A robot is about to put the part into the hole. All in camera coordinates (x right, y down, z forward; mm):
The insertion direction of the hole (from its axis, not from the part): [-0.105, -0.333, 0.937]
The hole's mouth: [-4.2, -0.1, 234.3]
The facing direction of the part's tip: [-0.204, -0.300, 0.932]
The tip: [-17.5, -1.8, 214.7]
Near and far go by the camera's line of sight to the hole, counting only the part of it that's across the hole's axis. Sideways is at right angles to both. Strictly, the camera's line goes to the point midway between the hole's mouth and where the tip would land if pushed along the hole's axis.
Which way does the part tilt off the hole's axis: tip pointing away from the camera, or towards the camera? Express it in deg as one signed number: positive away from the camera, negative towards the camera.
0.8
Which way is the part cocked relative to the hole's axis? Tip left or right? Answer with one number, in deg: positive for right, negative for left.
-5.9
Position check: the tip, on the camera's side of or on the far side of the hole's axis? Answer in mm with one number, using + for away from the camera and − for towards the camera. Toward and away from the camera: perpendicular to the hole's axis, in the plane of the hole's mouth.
-10.5
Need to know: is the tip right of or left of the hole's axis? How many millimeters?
left, 13.7 mm
